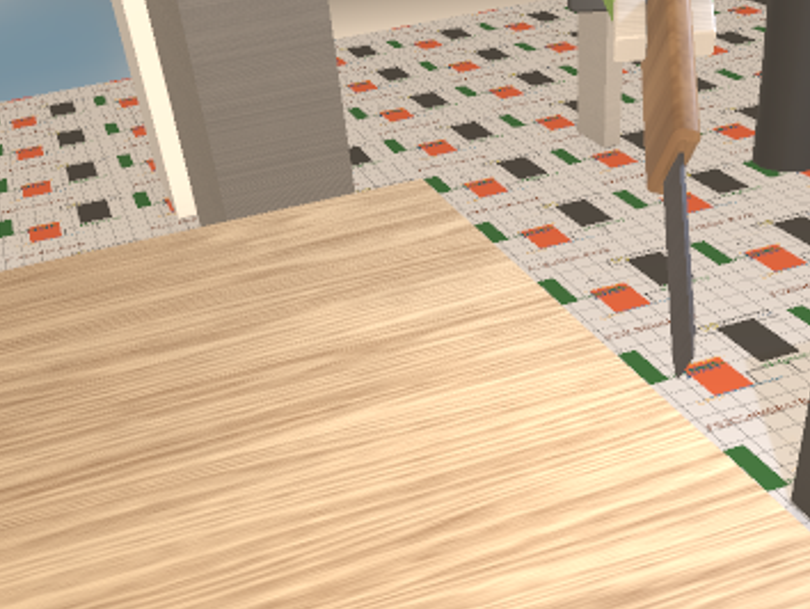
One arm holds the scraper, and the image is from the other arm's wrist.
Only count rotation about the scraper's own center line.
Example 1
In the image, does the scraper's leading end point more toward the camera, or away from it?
Toward

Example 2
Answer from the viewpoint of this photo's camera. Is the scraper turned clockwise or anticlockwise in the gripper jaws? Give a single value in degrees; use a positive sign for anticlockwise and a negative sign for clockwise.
-18

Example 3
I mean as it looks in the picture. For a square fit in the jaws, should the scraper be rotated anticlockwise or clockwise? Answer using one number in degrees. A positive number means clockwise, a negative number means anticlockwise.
-18
